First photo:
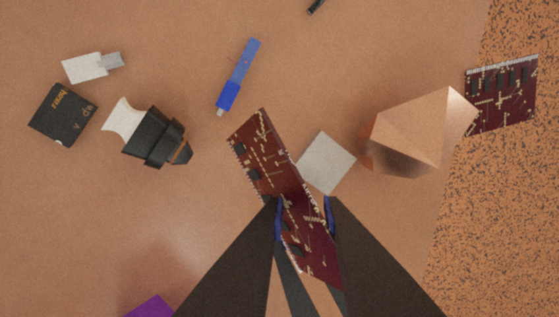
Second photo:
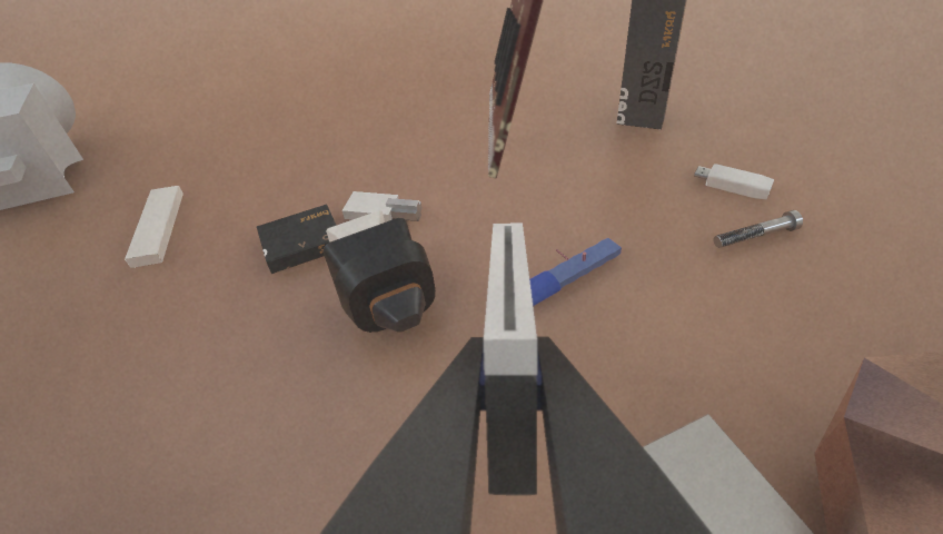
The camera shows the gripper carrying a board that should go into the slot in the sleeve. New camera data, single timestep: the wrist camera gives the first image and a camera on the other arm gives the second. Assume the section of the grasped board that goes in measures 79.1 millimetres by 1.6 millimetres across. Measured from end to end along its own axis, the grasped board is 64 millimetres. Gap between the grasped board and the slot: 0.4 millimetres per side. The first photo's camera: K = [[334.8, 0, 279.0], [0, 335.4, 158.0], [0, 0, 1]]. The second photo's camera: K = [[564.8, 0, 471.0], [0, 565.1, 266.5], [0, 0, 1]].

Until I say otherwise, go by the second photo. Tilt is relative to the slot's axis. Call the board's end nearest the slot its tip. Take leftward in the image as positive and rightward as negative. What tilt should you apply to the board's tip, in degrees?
-15.4°

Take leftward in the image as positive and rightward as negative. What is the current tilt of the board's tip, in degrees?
15.4°

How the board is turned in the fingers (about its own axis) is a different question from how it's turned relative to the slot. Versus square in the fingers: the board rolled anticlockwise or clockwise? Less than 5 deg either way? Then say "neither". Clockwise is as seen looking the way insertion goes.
Anticlockwise

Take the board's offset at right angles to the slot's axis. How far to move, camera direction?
4.0 mm toward the camera.

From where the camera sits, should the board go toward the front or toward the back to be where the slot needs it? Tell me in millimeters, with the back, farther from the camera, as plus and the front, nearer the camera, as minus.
-4.0 mm

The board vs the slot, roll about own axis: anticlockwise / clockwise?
Anticlockwise

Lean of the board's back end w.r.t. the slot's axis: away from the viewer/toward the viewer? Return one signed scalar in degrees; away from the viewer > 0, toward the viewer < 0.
-9.0

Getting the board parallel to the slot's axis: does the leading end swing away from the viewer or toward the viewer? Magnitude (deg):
Toward, 9.0 deg
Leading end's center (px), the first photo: (264, 204)
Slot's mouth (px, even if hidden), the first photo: (273, 207)
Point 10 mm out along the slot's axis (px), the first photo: (273, 207)
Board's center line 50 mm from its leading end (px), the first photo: (300, 206)
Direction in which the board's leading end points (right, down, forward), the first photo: [-0.33, 0.12, 0.94]
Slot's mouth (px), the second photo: (508, 264)
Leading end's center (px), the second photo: (491, 125)
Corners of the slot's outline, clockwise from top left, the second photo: (504, 226), (511, 226), (516, 328), (503, 328)
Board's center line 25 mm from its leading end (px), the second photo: (519, 14)
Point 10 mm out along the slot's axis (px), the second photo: (508, 225)
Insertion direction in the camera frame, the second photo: [0.04, 0.95, 0.31]
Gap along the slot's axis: 0.0335 m
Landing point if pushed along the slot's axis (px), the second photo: (495, 259)
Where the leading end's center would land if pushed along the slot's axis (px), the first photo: (265, 204)
